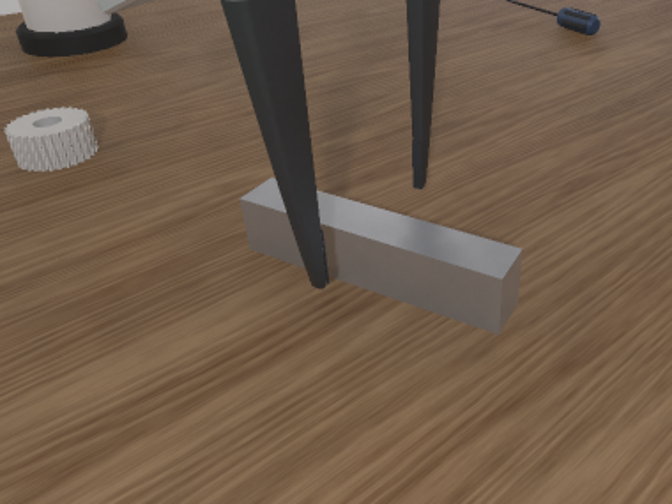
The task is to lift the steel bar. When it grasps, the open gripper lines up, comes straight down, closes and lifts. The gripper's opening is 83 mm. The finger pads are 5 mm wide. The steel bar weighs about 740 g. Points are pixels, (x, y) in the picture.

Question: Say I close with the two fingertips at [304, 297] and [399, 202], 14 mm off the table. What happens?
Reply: It's held firmly, and lifts cleanly.
